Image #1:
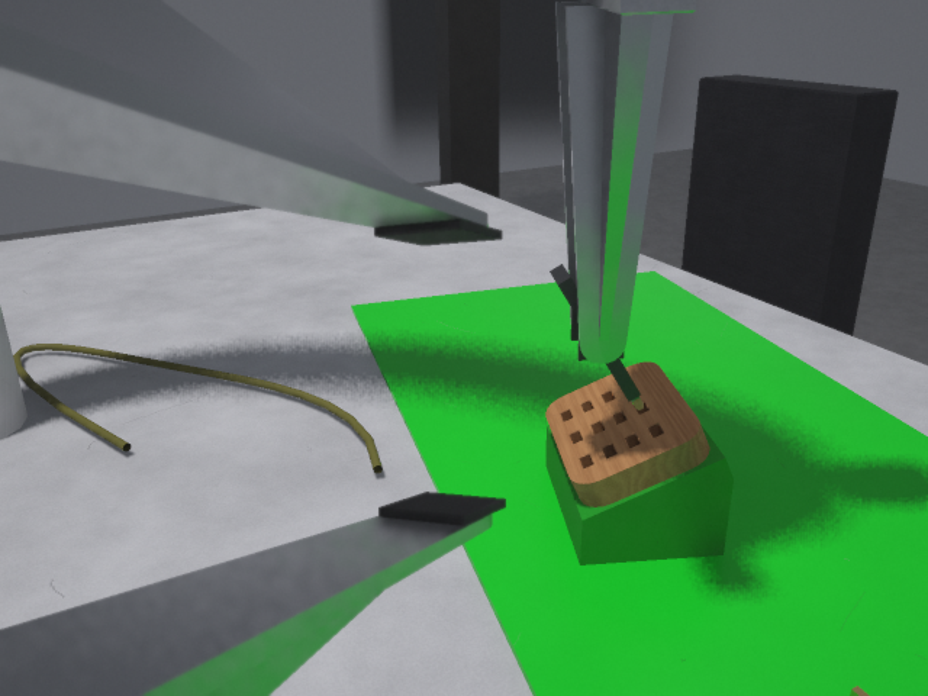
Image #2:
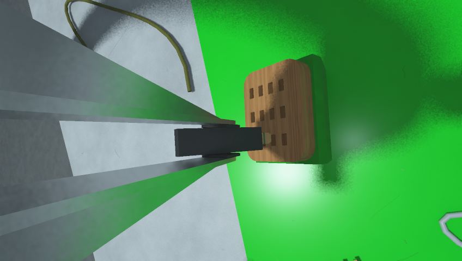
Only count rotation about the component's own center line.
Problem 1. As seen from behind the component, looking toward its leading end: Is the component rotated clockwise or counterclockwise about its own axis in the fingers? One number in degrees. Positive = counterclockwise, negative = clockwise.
+4
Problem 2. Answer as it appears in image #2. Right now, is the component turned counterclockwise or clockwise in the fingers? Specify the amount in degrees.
4° counterclockwise
